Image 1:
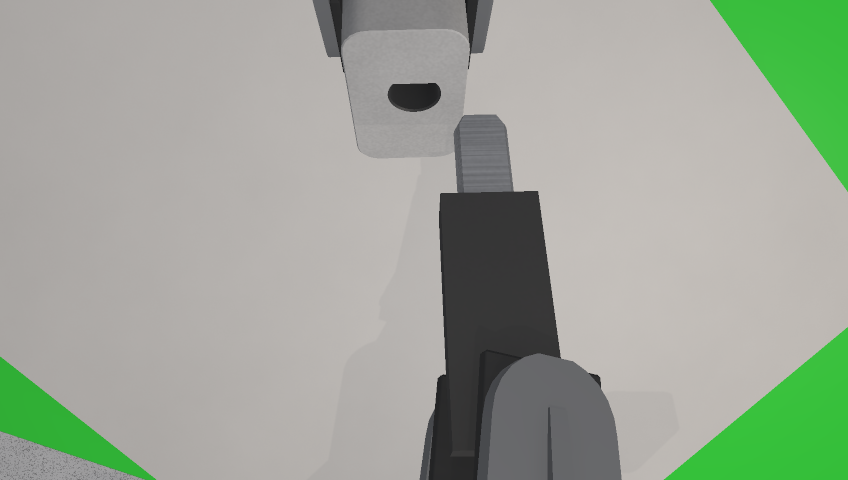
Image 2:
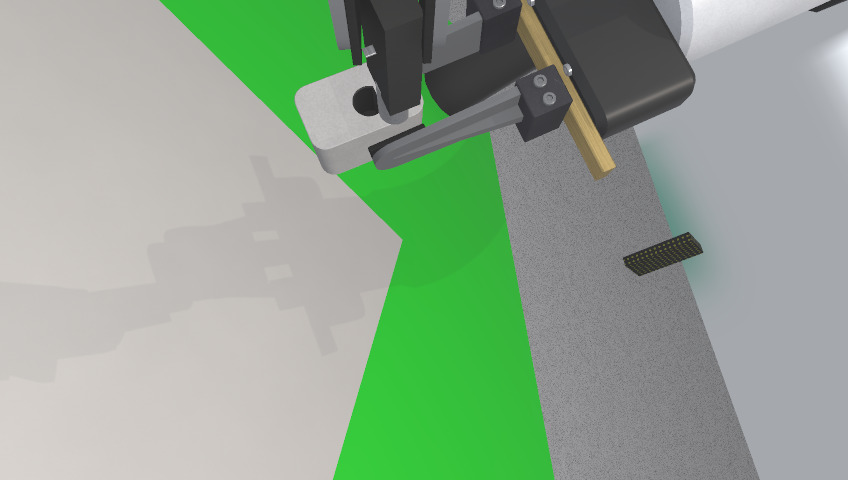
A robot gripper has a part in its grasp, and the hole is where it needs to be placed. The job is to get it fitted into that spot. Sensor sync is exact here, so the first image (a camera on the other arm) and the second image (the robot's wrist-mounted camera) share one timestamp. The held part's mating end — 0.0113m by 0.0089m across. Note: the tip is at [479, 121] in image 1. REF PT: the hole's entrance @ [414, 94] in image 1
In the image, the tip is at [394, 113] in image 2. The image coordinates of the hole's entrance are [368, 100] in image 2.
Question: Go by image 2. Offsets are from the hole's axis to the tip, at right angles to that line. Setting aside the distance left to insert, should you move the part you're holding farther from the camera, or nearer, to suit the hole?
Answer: Farther

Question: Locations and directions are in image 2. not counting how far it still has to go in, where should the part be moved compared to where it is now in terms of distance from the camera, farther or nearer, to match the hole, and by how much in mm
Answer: farther, 11.3 mm

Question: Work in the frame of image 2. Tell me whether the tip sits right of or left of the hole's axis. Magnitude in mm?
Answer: 9.0 mm right

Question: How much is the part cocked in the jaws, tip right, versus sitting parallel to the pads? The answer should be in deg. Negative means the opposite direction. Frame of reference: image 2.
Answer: 0

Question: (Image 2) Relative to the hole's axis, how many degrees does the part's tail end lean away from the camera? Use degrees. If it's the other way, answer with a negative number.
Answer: 1

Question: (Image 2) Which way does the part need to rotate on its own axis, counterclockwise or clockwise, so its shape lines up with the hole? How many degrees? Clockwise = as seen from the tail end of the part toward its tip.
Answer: 0 deg
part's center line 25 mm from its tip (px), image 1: [488, 224]
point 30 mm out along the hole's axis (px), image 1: [419, 207]
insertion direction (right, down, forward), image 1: [-0.04, -0.90, 0.44]
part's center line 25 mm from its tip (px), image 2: [393, 78]
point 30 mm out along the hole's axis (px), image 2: [363, 59]
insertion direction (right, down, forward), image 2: [-0.03, 0.21, 0.98]
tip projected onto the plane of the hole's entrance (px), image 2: [395, 127]
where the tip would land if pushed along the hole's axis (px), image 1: [474, 78]

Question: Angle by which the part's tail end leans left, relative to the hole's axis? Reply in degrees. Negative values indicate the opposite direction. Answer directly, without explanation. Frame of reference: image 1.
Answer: 1
